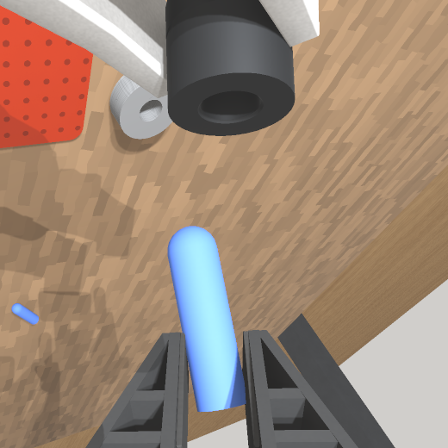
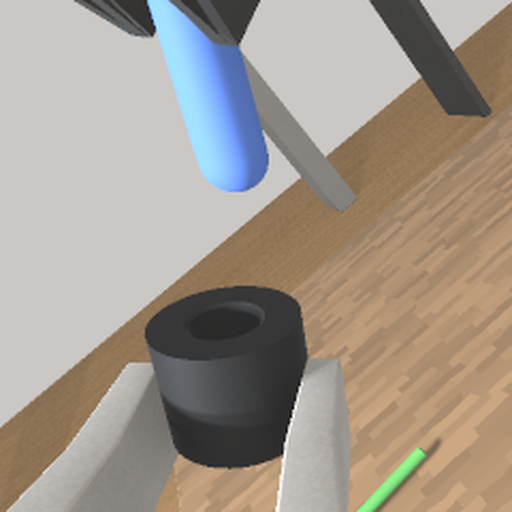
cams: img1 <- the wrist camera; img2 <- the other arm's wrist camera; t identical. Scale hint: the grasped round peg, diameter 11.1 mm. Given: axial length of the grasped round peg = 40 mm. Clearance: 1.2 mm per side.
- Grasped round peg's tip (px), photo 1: (187, 227)
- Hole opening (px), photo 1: (230, 108)
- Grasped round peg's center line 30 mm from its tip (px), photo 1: (213, 361)
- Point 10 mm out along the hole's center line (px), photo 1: (231, 151)
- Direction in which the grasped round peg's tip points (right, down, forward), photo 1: [-0.18, -0.98, 0.10]
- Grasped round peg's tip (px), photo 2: (243, 190)
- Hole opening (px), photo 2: (224, 320)
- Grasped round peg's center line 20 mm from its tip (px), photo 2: (206, 63)
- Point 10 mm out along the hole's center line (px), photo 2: (214, 271)
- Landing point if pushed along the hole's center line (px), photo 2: (268, 332)
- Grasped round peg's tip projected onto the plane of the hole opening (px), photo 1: (184, 111)
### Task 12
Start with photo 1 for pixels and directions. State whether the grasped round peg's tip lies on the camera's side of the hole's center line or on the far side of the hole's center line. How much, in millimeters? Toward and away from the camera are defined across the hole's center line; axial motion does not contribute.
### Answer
0 mm
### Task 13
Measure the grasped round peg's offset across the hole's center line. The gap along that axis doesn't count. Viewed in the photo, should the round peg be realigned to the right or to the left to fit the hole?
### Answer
Right
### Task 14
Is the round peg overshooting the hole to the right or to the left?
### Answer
left
